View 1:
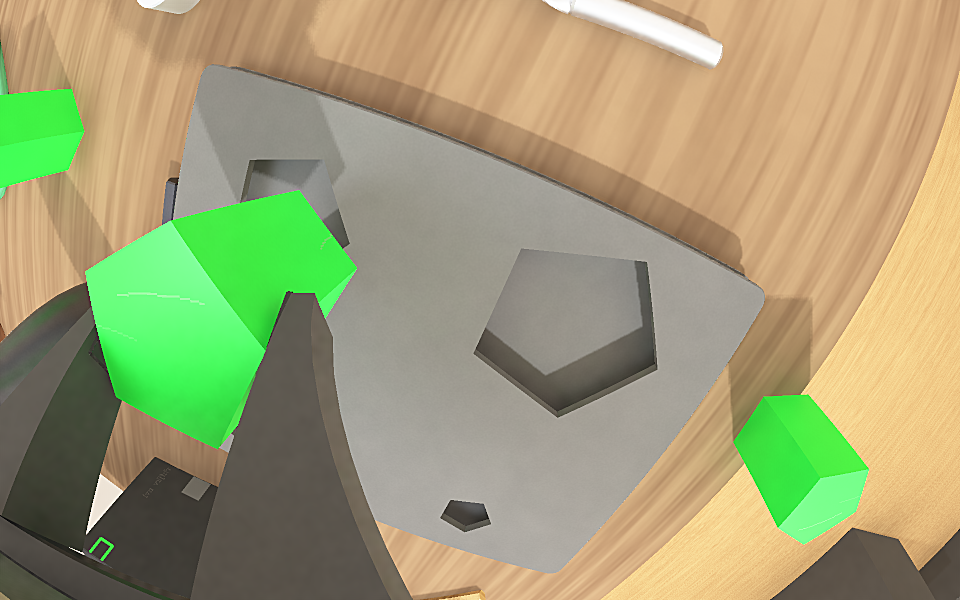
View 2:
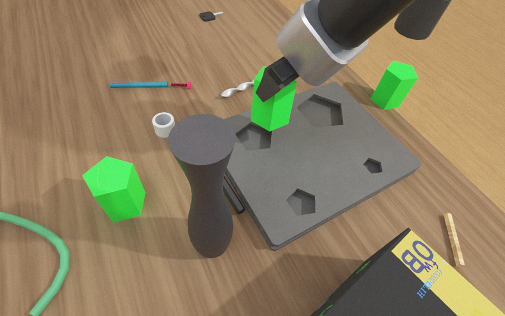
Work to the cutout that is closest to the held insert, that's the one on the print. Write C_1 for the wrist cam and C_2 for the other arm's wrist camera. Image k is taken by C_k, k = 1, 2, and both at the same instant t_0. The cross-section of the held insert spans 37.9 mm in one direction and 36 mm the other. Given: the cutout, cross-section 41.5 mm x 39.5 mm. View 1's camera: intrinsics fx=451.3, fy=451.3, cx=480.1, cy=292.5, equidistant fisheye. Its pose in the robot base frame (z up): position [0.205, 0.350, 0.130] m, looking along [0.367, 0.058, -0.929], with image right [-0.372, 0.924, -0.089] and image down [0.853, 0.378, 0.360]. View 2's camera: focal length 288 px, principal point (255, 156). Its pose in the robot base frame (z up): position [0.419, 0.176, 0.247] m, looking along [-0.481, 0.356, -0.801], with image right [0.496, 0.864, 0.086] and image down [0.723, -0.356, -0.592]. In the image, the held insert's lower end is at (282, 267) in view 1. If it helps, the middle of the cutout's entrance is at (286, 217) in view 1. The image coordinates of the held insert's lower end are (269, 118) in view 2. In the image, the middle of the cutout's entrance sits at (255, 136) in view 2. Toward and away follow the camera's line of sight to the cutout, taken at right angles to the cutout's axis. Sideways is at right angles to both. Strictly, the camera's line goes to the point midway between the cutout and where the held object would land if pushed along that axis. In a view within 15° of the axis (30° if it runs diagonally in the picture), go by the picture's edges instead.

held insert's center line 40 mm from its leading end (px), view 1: (189, 325)
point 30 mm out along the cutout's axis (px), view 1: (230, 244)
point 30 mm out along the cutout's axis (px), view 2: (257, 117)
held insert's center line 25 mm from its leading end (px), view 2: (272, 98)
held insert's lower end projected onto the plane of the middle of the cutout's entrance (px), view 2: (266, 134)
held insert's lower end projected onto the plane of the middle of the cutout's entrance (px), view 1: (322, 241)

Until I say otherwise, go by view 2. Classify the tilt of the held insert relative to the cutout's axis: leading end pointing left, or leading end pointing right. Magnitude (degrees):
right, 1 deg

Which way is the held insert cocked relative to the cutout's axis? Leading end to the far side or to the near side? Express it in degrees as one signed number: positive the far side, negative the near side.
-6

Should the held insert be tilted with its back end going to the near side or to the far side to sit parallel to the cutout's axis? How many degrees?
near side, 6 deg

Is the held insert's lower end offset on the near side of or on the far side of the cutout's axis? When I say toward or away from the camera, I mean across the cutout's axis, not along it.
far side

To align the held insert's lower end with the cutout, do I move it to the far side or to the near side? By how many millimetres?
near side, 6 mm

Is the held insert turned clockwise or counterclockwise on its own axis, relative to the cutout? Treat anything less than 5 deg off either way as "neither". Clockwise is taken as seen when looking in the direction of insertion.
counterclockwise

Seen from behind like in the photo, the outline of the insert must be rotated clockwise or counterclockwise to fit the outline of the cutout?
clockwise
